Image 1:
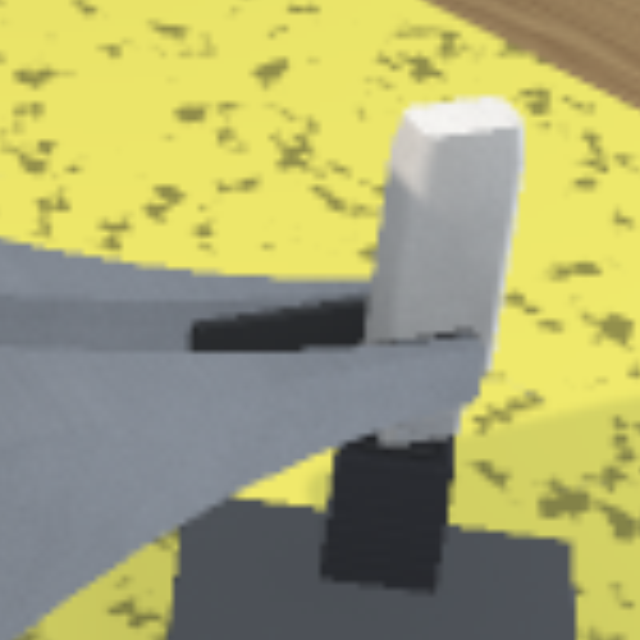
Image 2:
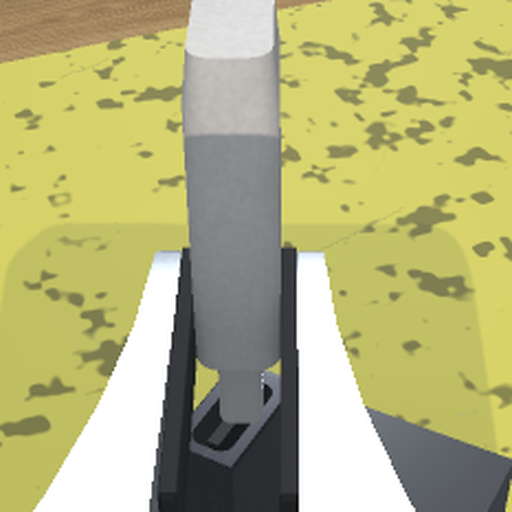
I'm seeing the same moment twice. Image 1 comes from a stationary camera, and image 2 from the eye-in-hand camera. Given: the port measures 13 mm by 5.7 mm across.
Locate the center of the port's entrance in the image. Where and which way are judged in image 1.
(396, 442)
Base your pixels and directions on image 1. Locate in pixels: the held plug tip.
(415, 431)
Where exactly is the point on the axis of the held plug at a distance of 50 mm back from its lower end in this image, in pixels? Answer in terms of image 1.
(462, 125)
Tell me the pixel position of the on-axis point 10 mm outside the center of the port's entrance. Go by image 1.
(405, 383)
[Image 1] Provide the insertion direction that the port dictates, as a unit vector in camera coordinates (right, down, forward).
[-0.07, 0.88, 0.46]
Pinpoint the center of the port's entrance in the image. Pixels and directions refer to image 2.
(232, 413)
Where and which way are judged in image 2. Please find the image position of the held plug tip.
(242, 388)
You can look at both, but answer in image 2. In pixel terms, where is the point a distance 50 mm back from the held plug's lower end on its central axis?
(231, 31)
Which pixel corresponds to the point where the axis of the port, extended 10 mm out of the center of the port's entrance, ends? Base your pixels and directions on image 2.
(230, 355)
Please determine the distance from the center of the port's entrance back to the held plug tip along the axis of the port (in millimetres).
2 mm
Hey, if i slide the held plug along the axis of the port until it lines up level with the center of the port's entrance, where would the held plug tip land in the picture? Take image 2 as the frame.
(243, 401)
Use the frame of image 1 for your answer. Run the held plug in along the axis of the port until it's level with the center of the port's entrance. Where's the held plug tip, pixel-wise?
(413, 445)
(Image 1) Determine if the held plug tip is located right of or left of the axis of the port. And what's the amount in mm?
right, 2 mm
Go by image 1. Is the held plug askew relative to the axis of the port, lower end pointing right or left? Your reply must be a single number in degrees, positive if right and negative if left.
0
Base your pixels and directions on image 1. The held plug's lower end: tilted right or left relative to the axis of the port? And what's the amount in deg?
0°
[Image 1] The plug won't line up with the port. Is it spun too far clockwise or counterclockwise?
It's spun 28° too far counterclockwise.
